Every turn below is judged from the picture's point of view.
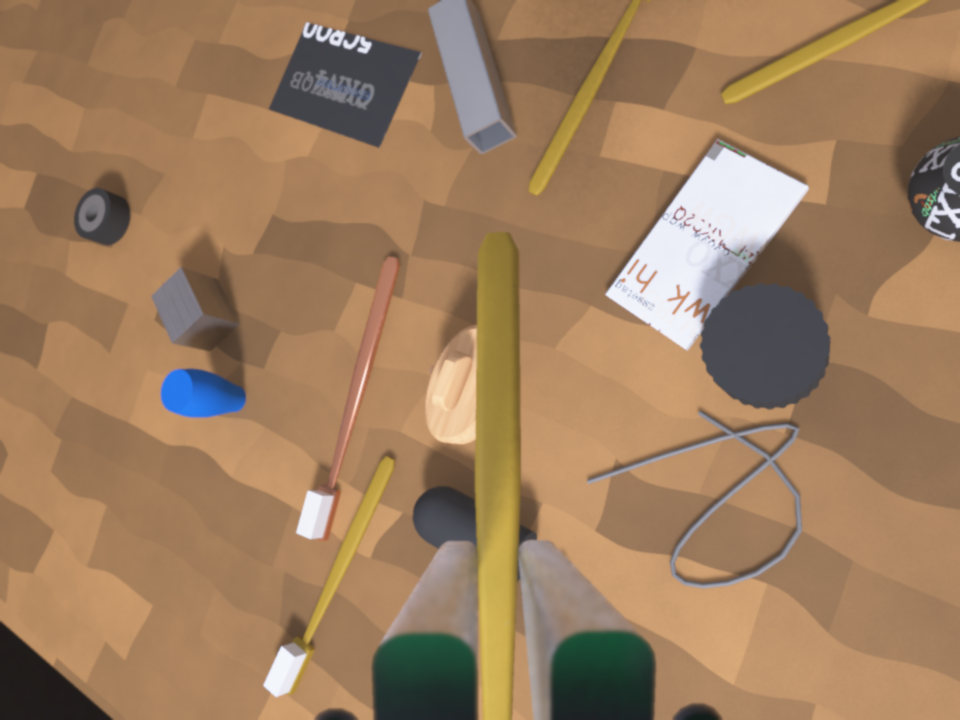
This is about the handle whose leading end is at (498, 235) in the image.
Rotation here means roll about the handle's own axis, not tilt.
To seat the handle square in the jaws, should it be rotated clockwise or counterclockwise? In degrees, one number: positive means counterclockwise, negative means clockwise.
-5
